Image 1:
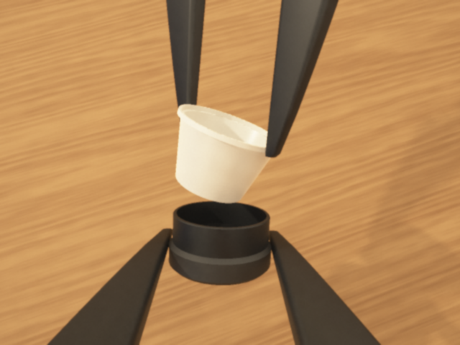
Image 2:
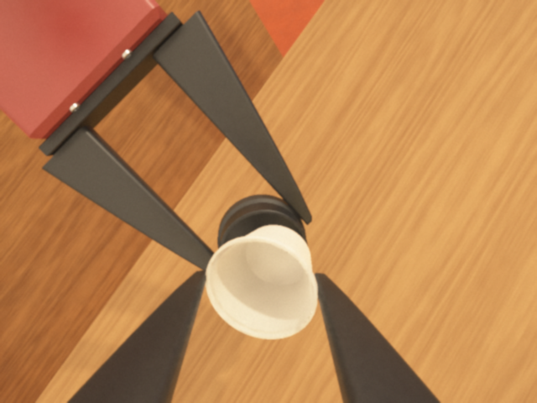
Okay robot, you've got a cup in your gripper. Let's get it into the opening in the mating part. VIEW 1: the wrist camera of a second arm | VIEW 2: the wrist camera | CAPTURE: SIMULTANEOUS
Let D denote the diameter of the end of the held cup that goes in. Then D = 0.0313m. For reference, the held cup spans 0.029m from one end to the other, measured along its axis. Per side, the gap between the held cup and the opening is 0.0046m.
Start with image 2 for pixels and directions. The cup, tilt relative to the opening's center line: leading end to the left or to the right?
Right
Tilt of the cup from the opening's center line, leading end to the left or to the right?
Right
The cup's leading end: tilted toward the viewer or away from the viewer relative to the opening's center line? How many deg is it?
0.2° toward
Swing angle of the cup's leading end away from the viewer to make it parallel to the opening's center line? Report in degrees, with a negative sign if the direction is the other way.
0.2
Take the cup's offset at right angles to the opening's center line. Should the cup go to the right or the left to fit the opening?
It should go to the left.
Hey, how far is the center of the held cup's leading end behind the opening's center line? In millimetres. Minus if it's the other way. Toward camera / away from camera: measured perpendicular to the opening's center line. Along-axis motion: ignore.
-2.4
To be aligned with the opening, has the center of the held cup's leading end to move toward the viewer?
No
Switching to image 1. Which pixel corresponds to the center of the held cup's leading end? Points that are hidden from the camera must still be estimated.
(209, 184)
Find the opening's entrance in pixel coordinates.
(221, 212)
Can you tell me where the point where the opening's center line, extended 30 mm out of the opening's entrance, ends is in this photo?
(224, 146)
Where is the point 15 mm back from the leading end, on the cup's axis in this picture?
(220, 154)
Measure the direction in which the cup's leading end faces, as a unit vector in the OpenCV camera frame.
[-0.34, 0.88, 0.32]
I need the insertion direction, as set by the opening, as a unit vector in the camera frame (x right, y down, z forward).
[-0.05, 0.99, 0.17]
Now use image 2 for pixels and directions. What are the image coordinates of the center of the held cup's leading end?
(277, 256)
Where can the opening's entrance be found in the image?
(264, 252)
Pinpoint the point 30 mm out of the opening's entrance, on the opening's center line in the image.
(269, 282)
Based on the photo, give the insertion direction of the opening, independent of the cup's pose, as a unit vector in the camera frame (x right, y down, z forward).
[-0.08, -0.29, 0.95]
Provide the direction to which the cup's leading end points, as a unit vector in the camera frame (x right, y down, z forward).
[0.26, -0.35, 0.90]
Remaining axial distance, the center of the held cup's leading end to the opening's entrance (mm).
12.6 mm
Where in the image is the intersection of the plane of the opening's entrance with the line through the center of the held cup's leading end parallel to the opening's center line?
(274, 245)
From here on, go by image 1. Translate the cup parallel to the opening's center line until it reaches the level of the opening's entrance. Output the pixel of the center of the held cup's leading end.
(208, 211)
